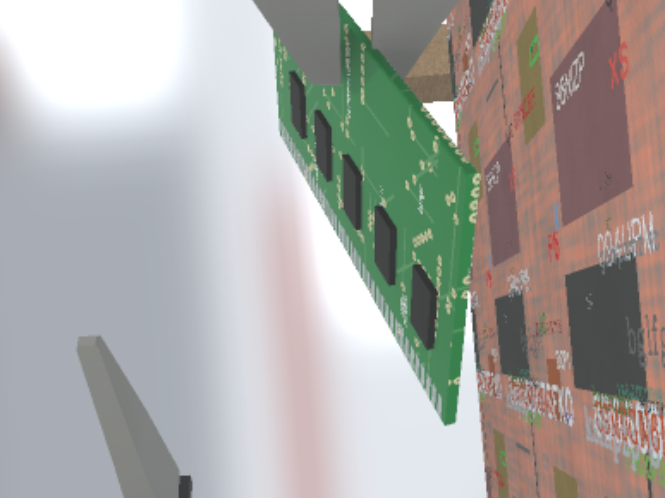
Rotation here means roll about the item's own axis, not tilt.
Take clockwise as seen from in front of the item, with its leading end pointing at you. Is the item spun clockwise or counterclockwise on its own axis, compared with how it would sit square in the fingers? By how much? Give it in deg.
Clockwise, 19°
